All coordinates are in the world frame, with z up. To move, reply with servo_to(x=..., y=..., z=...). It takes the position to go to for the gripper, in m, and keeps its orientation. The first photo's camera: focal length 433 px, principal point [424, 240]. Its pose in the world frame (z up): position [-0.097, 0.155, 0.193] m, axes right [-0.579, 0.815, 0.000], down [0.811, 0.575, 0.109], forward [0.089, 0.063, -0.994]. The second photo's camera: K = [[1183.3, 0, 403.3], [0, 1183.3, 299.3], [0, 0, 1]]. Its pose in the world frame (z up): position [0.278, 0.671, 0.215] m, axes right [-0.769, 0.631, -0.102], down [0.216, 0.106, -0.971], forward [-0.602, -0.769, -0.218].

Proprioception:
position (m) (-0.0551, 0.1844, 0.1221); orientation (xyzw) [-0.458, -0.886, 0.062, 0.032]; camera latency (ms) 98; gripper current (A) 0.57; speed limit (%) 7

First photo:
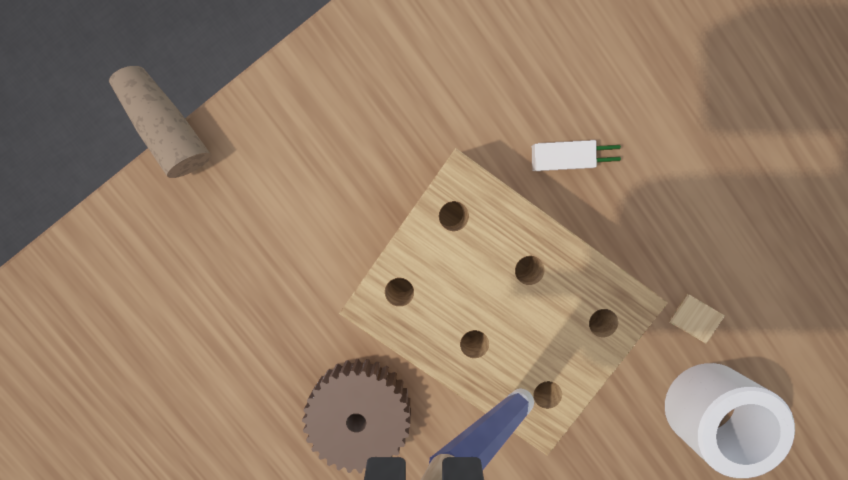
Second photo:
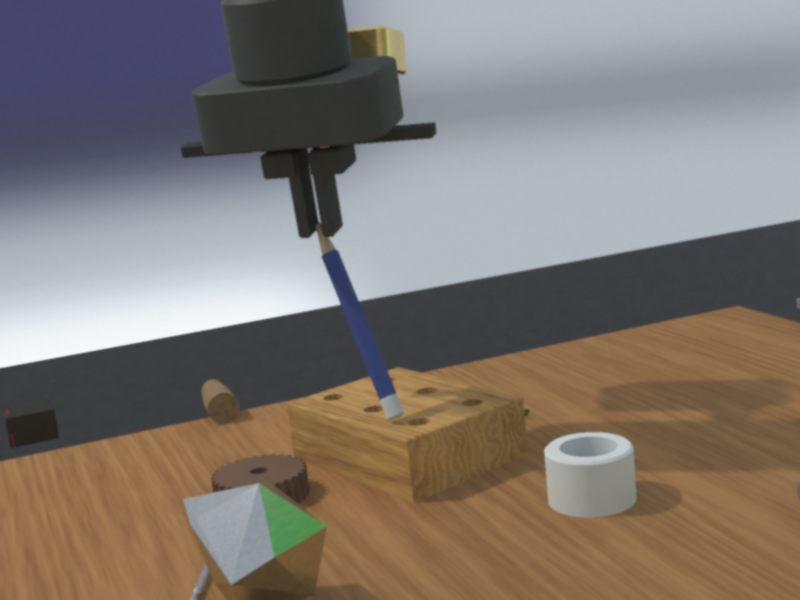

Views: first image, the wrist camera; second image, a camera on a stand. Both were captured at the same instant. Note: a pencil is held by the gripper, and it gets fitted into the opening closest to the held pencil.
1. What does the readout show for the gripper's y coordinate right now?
0.1844

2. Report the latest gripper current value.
0.57 A

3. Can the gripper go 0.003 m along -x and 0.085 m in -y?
servo_to(x=-0.0581, y=0.0994, z=0.1221)

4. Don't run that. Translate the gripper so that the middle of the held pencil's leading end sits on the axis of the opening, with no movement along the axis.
servo_to(x=-0.0621, y=0.1925, z=0.1221)
